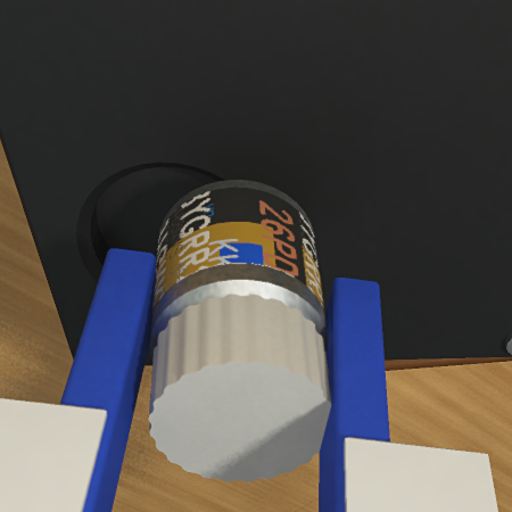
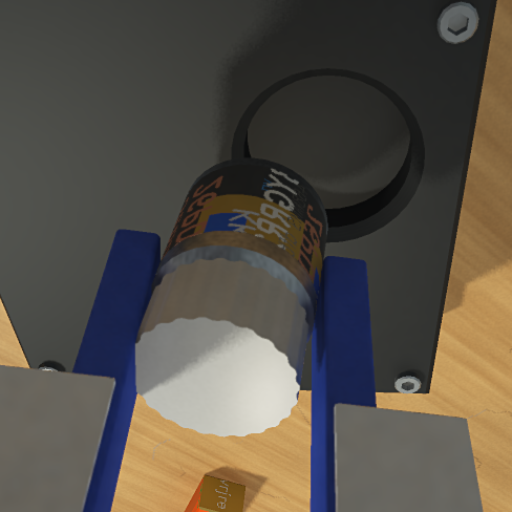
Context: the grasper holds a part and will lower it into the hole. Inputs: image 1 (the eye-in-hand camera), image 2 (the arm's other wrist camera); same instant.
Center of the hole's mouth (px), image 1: (173, 248)
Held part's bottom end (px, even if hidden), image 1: (236, 241)
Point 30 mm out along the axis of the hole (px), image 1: (153, 372)
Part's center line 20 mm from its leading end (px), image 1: (239, 325)
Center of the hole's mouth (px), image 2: (326, 164)
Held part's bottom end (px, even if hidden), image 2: (257, 216)
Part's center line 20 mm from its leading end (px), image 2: (237, 291)
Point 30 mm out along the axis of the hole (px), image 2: (321, 275)
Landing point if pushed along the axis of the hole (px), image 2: (260, 194)
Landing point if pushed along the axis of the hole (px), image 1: (238, 216)
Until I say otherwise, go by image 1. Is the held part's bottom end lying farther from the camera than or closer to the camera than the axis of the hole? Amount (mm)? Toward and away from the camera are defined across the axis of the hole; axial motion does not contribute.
8.5 mm closer
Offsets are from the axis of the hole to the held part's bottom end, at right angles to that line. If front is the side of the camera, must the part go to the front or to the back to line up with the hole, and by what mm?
To the back, 8.5 mm.
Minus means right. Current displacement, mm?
-10.2 mm
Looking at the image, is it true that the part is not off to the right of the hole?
No
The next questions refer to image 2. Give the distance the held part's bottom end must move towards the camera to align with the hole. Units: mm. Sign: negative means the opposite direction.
+7.4
